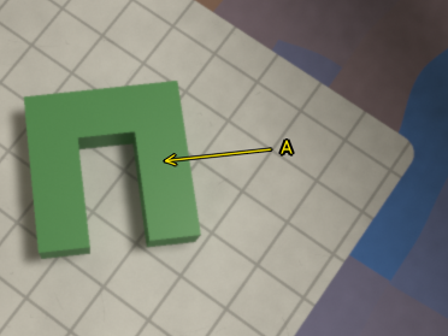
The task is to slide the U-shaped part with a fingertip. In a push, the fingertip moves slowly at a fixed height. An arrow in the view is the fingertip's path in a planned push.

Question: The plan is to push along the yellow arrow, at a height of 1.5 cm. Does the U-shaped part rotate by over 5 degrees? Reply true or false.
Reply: false
